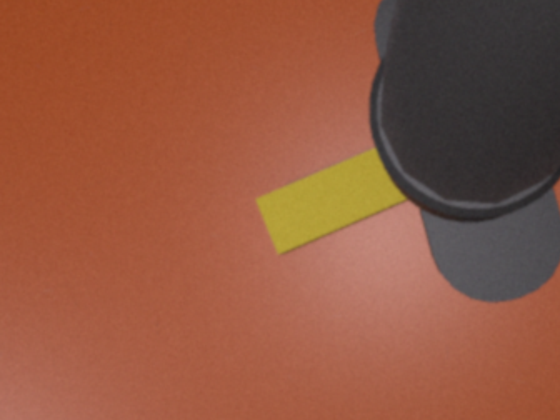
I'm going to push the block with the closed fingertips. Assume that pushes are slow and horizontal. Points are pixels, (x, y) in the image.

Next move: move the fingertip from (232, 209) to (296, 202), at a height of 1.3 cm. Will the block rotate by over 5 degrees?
No.
